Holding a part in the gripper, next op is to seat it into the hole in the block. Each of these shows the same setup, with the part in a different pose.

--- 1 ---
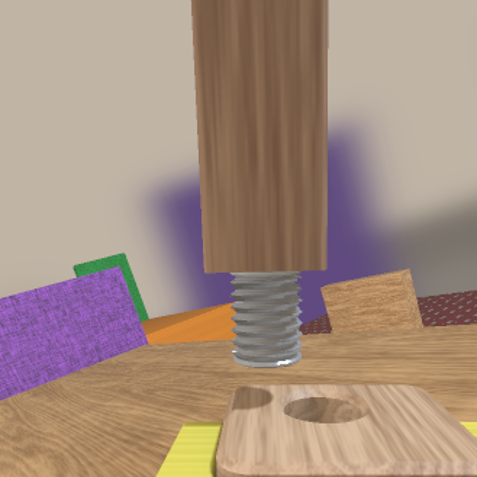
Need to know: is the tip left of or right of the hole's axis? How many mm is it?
Left, 13 mm

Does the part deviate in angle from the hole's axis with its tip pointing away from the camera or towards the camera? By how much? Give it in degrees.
Towards, 0.4 deg
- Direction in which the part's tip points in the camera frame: [0.02, 0.97, 0.25]

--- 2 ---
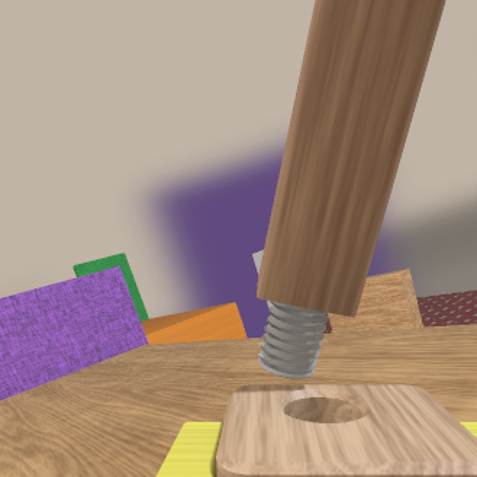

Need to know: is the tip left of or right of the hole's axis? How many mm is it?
Left, 9 mm

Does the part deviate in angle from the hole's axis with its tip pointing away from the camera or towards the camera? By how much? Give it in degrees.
Away, 6.9 deg
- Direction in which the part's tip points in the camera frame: [-0.20, 0.90, 0.38]

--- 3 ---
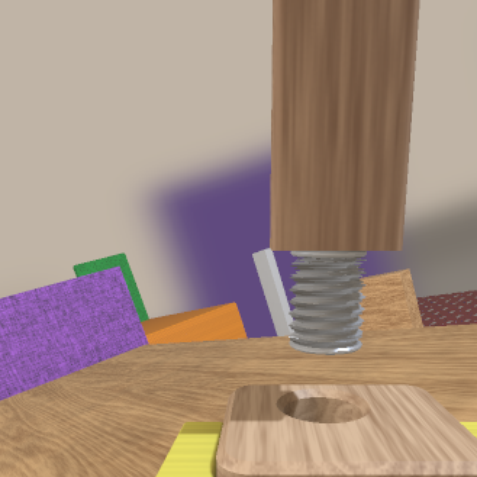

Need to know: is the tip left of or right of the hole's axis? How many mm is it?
0 mm

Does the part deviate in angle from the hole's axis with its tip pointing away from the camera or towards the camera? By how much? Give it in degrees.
0.0 deg
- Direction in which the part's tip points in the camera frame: [0.00, 0.97, 0.25]

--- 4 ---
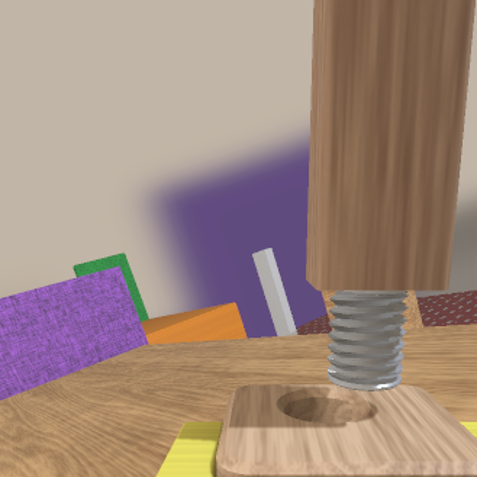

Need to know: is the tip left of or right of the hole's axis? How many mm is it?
Right, 8 mm

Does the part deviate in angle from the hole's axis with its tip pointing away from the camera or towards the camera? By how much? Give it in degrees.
0.0 deg
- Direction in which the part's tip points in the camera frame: [0.00, 0.97, 0.25]

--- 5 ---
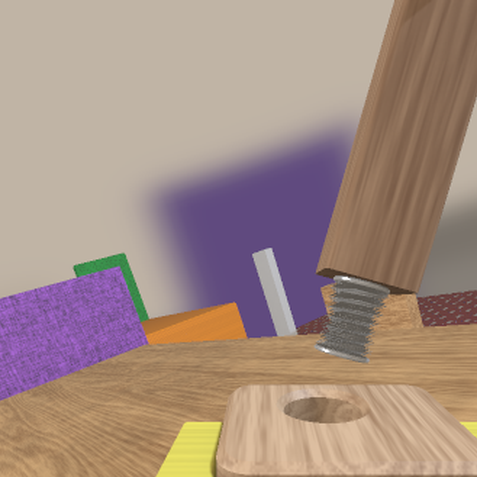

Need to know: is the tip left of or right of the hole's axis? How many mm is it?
Right, 4 mm

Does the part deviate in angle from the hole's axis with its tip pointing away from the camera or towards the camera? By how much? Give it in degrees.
Towards, 11.0 deg
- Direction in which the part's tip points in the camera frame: [-0.26, 0.96, 0.10]

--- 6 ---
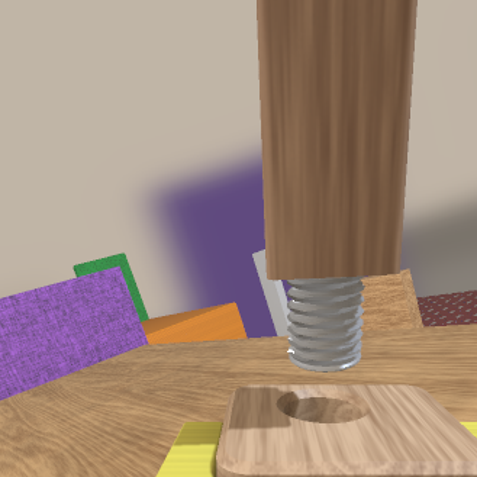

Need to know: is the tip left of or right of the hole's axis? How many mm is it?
0 mm

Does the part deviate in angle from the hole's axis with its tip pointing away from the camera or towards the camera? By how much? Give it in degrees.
Away, 7.9 deg
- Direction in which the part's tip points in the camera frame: [0.05, 0.92, 0.38]
